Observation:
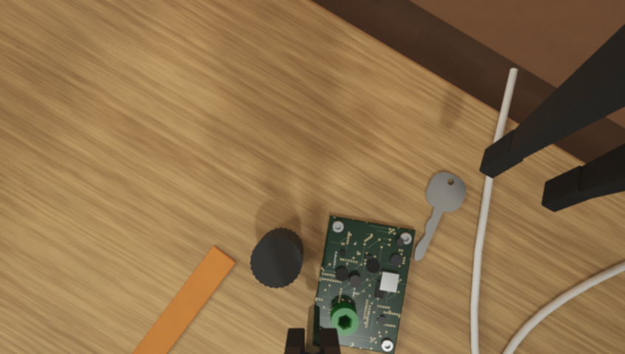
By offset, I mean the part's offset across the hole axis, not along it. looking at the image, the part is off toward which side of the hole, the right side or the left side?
the left side

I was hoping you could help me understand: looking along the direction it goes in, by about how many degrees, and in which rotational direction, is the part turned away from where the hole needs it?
10° counterclockwise

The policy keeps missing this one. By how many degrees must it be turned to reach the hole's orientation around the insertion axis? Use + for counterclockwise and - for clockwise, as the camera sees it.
-10°

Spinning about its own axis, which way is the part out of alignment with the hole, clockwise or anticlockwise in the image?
It's out anticlockwise.

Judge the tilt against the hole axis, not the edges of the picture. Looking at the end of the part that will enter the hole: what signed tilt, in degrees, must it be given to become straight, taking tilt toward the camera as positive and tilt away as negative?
-2°

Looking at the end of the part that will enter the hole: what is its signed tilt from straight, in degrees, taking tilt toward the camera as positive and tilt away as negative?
2°

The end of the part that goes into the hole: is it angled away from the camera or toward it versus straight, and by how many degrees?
Toward the camera, 2°

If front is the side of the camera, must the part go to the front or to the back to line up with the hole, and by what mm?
To the back, 10.0 mm.

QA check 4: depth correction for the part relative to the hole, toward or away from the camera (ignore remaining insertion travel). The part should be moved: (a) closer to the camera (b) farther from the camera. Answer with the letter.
b

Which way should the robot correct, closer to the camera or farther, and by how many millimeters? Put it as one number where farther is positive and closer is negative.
+10.0 mm
